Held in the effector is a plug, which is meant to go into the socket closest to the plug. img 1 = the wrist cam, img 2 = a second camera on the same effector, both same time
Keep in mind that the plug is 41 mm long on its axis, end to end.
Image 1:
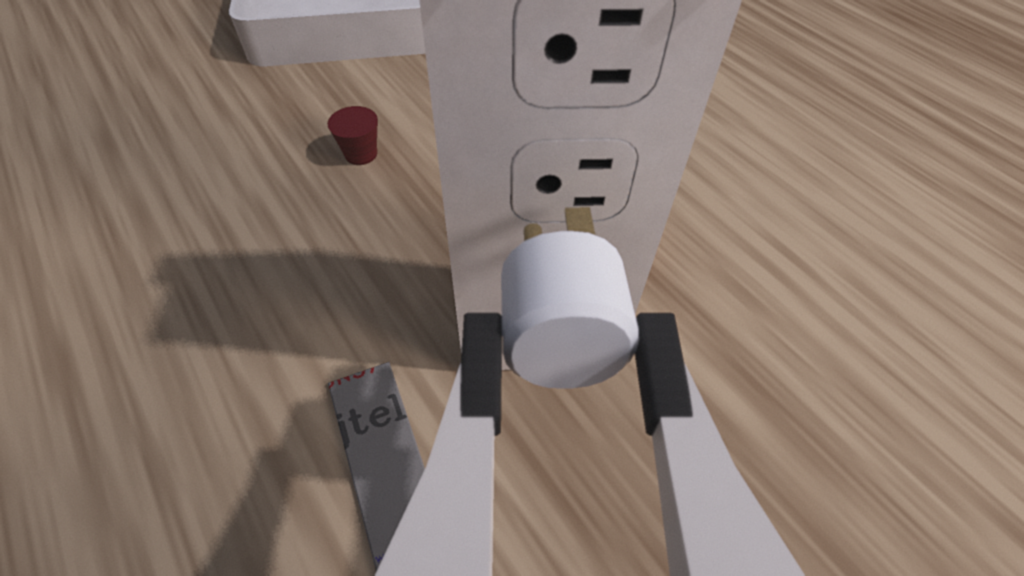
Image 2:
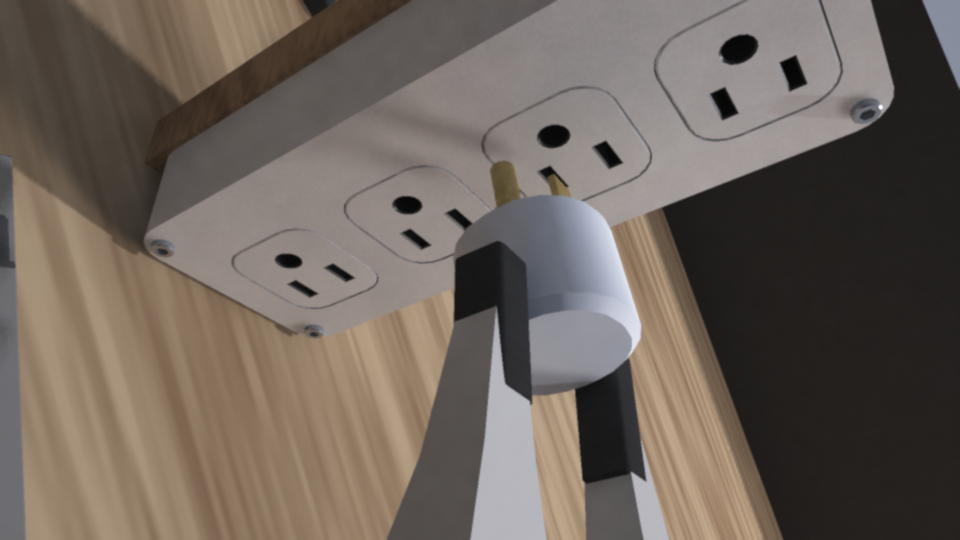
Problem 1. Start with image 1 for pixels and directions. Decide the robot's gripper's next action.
Swing the plug's back end 7.7° away from the viewer, pivoting on its tip. Shift the plug 6 mm to the right and 9 mm toward the viewer. Then guide it straight in.
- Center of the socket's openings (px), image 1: [572, 183]
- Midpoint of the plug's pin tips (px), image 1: [555, 228]
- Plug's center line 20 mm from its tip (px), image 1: [562, 284]
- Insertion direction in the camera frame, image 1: [-0.04, -0.81, 0.59]
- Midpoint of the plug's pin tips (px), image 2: [518, 184]
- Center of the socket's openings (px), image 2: [567, 153]
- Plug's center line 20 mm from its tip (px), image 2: [534, 260]
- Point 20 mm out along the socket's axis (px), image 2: [577, 232]
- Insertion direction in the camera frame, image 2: [-0.02, -0.83, 0.56]
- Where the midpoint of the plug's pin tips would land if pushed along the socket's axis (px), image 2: [516, 161]
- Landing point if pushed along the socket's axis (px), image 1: [553, 211]

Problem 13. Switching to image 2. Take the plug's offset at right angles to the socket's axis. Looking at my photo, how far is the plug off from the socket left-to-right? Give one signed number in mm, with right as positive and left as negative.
-10 mm

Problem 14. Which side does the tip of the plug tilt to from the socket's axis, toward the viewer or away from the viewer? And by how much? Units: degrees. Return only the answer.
4.3° away
